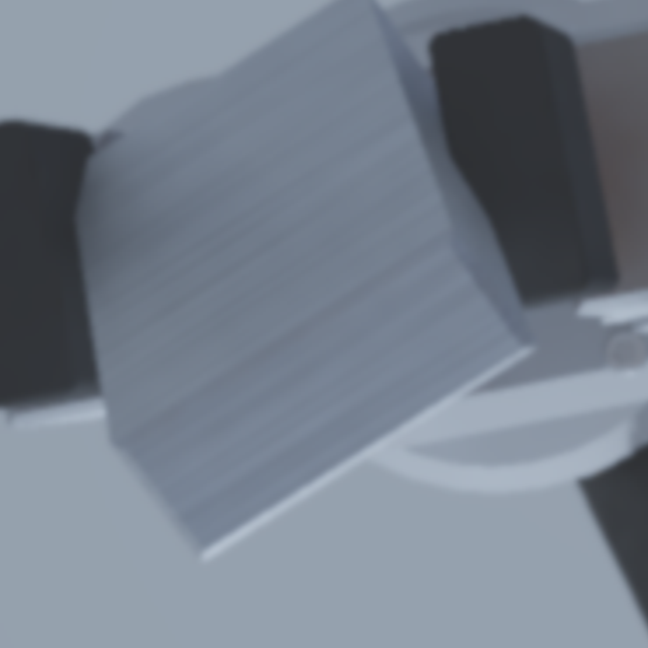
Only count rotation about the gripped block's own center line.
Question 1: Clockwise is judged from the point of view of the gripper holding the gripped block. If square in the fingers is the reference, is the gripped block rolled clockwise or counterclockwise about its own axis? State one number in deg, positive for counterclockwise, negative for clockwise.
-18

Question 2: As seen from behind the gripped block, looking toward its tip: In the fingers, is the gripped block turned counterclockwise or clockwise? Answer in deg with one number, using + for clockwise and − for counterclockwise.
+18

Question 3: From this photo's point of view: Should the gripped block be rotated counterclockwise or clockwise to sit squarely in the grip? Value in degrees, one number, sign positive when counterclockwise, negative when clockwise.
-18

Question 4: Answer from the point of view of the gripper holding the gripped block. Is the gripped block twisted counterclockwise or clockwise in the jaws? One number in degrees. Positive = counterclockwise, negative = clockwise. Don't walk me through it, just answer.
-18
